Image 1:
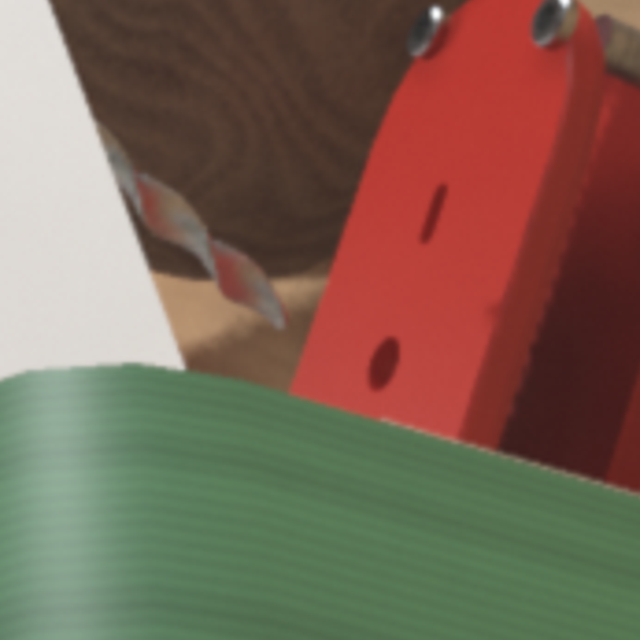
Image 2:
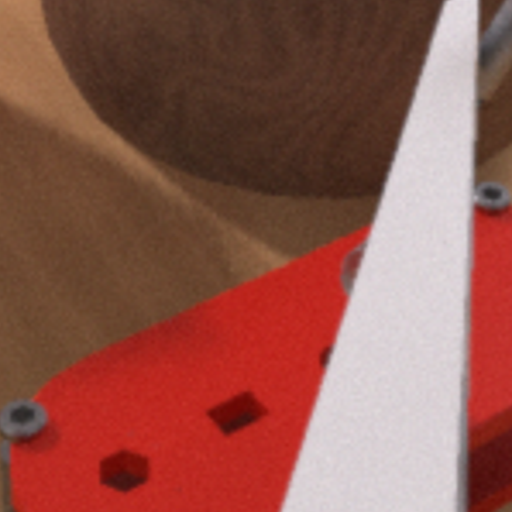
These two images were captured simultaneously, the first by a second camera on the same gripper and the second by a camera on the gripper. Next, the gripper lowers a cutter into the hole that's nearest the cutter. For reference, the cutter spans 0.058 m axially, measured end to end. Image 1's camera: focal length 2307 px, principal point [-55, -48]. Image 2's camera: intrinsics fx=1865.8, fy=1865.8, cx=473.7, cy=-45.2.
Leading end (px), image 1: [278, 315]
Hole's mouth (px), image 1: [383, 364]
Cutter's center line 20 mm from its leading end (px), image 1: [136, 187]
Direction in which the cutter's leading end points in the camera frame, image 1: [0.68, 0.62, 0.39]
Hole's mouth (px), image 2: [342, 359]
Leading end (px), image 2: [348, 284]
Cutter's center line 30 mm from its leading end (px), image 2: [466, 100]
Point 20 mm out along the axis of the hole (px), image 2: [355, 231]
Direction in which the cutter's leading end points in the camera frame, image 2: [-0.45, 0.74, 0.50]
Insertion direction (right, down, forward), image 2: [-0.11, 0.83, 0.54]
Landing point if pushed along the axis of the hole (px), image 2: [341, 353]
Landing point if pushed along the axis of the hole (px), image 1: [381, 357]

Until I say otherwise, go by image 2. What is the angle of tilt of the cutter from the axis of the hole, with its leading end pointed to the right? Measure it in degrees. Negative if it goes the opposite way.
-20

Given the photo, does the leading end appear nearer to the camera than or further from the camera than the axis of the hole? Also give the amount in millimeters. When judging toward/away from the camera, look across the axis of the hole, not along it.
Further, 1.0 mm

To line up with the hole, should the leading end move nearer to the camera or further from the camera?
Nearer
